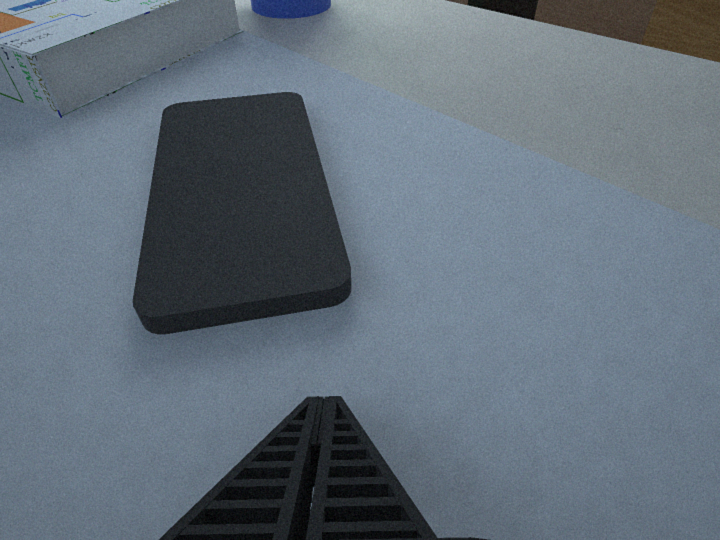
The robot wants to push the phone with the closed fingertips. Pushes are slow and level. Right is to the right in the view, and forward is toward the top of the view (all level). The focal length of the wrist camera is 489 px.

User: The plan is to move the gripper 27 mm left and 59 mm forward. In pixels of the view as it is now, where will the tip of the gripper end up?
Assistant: (259, 267)

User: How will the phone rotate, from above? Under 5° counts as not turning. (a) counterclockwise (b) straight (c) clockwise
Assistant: b

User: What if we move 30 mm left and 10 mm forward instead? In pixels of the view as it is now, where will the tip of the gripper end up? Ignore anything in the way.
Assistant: (224, 383)
